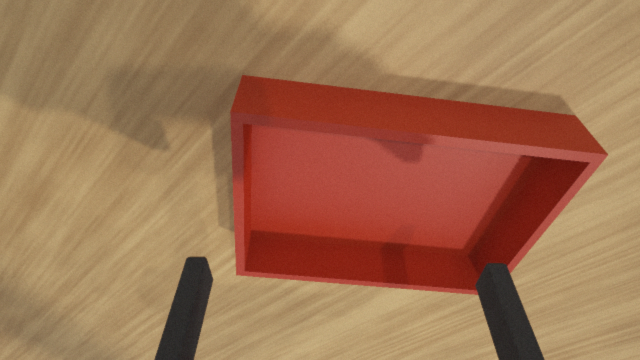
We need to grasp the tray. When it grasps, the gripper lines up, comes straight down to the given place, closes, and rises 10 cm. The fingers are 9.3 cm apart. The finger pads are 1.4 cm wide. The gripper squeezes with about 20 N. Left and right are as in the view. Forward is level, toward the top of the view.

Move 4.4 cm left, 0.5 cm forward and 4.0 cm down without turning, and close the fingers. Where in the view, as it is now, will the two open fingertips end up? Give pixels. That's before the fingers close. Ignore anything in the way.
[125, 177] and [349, 182]

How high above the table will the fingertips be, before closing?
1.0 cm

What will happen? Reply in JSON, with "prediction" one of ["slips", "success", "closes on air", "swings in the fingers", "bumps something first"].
{"prediction": "success"}

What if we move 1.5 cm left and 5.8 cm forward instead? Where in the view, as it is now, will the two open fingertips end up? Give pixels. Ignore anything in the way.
[103, 129] and [483, 138]

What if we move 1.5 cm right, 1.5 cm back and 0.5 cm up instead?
[257, 301] and [513, 307]

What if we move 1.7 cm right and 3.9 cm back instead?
[269, 320] and [493, 325]

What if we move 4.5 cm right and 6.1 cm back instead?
[336, 345] and [541, 349]

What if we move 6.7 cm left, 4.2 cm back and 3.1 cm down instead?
[103, 260] and [297, 264]

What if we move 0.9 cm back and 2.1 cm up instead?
[203, 337] and [489, 343]

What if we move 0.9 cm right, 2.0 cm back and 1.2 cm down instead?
[249, 271] and [479, 276]

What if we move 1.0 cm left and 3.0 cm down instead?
[202, 203] and [432, 208]
